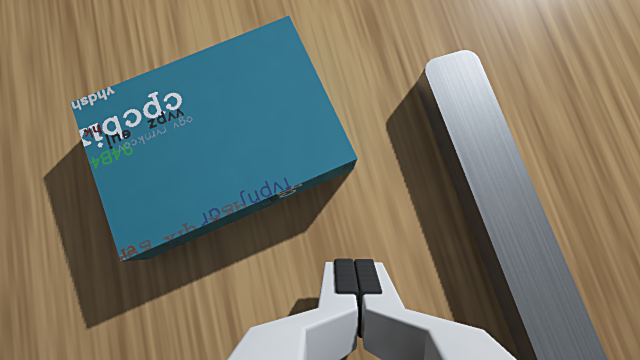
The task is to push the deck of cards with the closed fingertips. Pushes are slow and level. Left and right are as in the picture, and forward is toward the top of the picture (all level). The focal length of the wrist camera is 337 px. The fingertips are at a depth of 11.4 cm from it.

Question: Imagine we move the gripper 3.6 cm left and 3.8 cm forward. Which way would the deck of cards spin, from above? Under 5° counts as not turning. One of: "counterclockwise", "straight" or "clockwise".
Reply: straight
